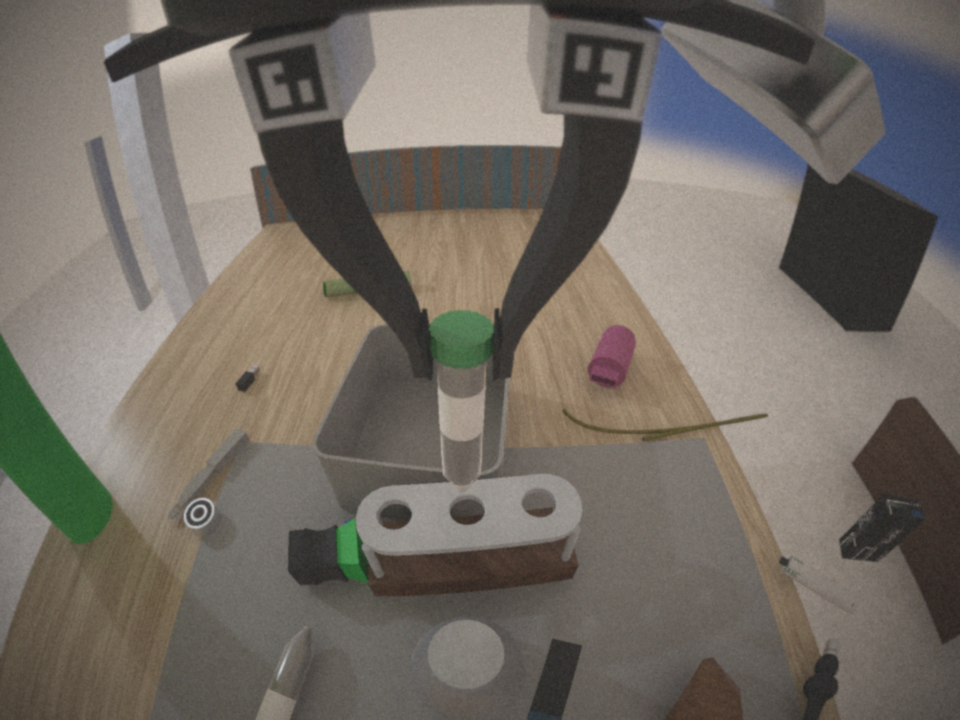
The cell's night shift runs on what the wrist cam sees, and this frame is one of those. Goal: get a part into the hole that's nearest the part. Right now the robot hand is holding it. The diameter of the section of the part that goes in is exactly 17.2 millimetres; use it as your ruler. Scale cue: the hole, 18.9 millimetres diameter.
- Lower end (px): [461, 489]
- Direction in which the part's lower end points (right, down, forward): [-0.03, 0.78, 0.63]
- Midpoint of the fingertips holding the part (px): [462, 366]
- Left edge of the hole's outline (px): [449, 510]
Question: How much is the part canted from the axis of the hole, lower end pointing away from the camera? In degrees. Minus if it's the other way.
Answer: 0
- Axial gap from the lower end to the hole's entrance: 25.8 mm
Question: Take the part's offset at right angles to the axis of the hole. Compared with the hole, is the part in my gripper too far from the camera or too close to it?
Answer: It's too close to the camera.
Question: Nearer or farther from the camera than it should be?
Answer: nearer
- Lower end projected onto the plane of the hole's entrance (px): [463, 516]
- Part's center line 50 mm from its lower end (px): [461, 417]
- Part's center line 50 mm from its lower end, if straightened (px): [457, 416]
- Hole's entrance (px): [467, 509]
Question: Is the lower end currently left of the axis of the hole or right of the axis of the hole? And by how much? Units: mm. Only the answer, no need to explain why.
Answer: Left, 2.2 mm
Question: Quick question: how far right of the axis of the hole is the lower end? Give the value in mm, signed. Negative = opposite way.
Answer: -2.2
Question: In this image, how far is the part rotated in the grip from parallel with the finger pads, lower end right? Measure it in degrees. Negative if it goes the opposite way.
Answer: -2
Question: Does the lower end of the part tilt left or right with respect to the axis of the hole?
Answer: Left
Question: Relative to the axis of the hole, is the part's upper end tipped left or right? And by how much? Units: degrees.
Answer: Right, 2°
